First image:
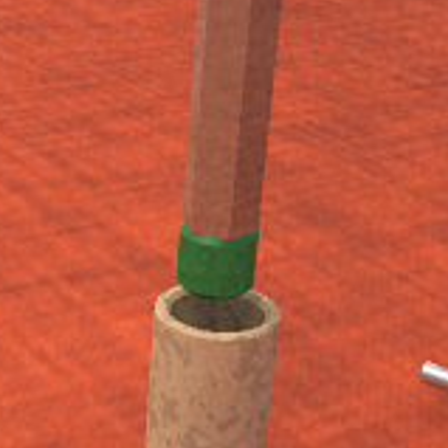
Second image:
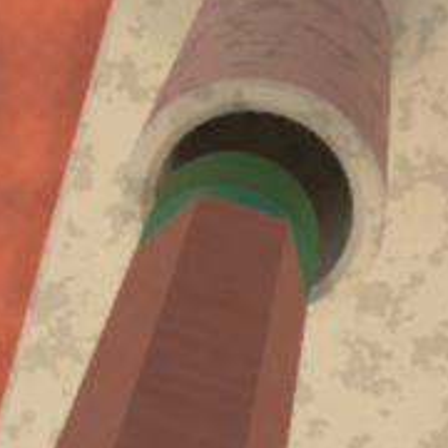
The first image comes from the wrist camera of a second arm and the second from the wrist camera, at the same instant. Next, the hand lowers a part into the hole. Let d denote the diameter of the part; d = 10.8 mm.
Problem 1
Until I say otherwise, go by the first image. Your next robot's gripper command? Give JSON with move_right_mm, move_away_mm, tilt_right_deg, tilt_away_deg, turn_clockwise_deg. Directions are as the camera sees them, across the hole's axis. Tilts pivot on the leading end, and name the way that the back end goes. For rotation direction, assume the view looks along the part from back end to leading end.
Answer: {"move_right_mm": 0.7, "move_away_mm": -0.7, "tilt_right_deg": 0, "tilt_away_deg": 0, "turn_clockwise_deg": 0}
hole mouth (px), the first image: (217, 307)
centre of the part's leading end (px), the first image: (214, 285)
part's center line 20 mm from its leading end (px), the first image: (226, 148)
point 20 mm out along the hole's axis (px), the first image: (230, 172)
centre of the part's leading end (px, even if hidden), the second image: (234, 230)
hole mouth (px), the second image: (252, 212)
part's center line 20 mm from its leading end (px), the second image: (204, 341)
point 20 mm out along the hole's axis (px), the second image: (226, 318)
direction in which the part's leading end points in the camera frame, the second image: [0.01, -0.44, 0.90]
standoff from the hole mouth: 3.0 mm
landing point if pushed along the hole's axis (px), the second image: (238, 216)
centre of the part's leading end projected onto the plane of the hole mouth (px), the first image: (212, 305)
